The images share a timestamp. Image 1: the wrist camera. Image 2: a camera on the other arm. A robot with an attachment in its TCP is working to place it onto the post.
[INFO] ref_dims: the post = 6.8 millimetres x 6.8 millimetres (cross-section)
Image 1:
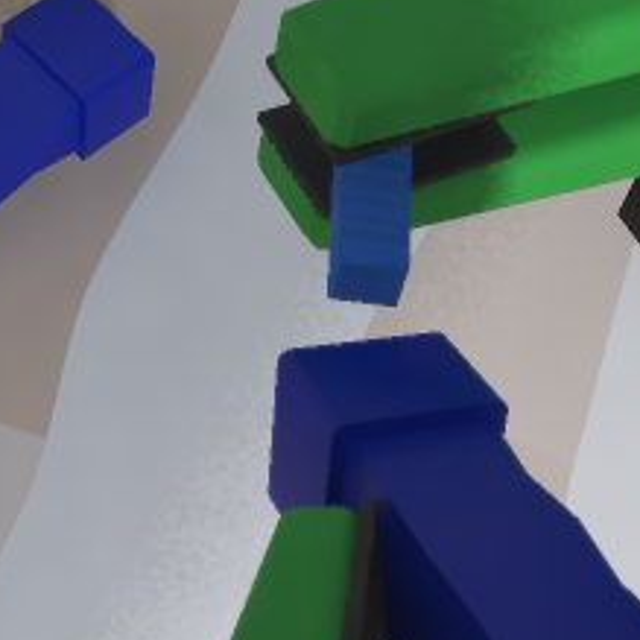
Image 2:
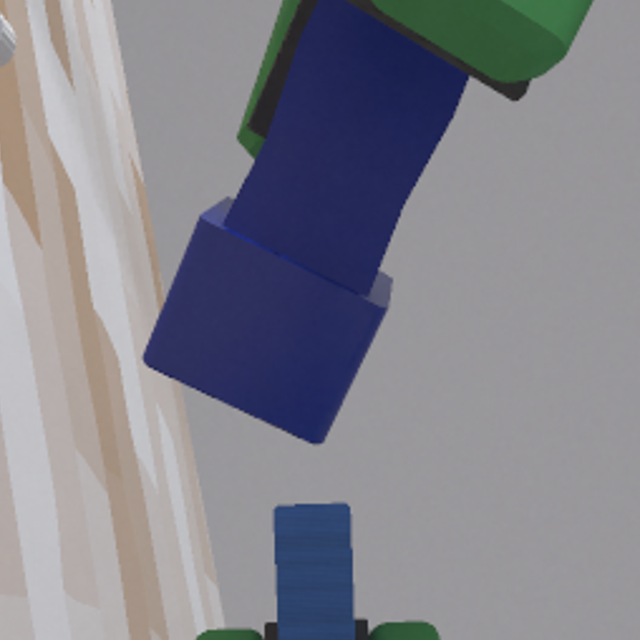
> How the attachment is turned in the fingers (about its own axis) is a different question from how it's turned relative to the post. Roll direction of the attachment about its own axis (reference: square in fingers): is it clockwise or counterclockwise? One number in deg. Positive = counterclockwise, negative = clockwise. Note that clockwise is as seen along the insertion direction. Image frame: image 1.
-12
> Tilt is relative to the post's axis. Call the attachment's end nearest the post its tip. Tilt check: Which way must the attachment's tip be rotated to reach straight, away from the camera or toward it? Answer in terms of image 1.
The tip must be rotated 25° toward the camera.
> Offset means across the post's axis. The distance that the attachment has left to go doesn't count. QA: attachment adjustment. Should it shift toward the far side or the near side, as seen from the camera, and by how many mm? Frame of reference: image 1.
Near side, 5.6 mm
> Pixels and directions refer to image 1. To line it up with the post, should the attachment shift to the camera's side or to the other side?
the camera's side
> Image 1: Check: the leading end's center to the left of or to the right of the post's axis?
Left
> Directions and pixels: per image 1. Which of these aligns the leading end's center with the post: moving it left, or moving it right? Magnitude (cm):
0.07 cm right
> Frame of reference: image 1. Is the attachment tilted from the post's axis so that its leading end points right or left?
Left
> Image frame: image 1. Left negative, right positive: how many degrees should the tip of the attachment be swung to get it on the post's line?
24°
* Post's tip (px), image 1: (367, 285)
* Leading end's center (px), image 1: (356, 414)
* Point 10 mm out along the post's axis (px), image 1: (365, 374)
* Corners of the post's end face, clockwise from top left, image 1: (341, 262), (404, 271), (393, 307), (331, 299)
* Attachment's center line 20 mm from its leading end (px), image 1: (449, 539)
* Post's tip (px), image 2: (311, 504)
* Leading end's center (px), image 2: (244, 383)
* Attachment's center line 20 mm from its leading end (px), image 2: (338, 170)
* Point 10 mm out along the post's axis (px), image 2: (307, 392)
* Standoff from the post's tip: 1.10 cm
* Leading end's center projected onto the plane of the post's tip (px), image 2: (249, 506)
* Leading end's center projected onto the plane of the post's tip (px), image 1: (359, 318)
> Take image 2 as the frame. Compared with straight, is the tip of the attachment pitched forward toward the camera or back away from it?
The tip is pitched back away from the camera.
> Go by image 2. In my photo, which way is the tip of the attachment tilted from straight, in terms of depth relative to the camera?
Away from the camera
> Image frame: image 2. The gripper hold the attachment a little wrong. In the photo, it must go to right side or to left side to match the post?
Right side
